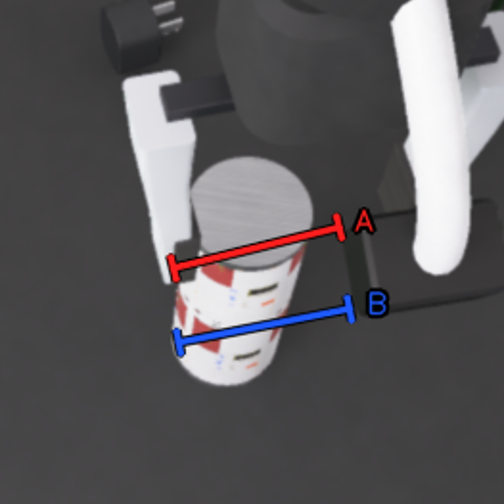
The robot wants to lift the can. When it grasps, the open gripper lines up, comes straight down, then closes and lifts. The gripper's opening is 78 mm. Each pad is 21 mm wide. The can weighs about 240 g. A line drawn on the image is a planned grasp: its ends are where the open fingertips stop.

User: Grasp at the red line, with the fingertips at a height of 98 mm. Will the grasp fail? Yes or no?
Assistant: No
